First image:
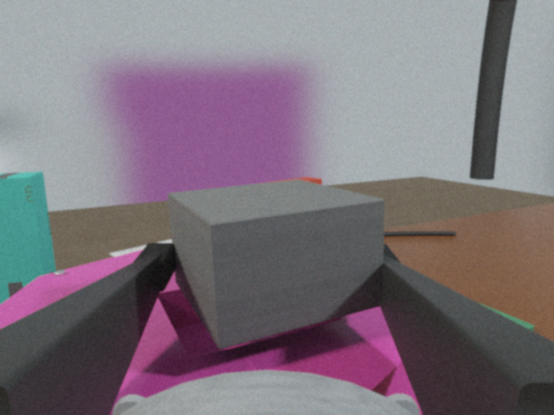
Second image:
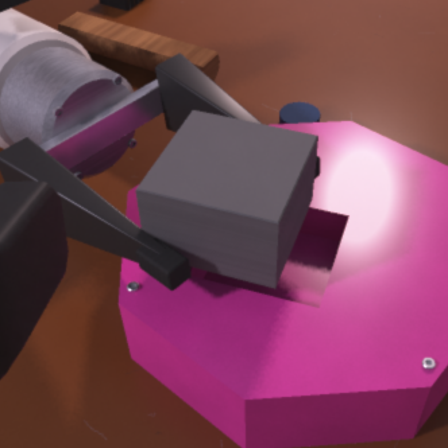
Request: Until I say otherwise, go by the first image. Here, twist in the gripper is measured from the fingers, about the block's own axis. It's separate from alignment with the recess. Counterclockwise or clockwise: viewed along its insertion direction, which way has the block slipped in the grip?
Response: It has slipped counterclockwise in the grip.

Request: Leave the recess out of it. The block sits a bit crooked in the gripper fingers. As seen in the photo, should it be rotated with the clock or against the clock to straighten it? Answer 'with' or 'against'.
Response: with

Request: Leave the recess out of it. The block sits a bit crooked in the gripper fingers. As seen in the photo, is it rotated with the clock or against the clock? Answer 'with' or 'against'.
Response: against

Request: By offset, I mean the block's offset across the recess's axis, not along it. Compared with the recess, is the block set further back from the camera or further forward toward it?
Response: Further forward

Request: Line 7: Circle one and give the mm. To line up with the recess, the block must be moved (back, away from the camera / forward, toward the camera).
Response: Back, away from the camera, 13.4 mm

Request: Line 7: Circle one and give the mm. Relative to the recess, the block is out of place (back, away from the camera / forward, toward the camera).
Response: Forward, toward the camera, 13.4 mm

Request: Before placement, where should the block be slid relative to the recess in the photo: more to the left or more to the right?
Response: It should be slid more to the left.

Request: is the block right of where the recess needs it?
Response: yes
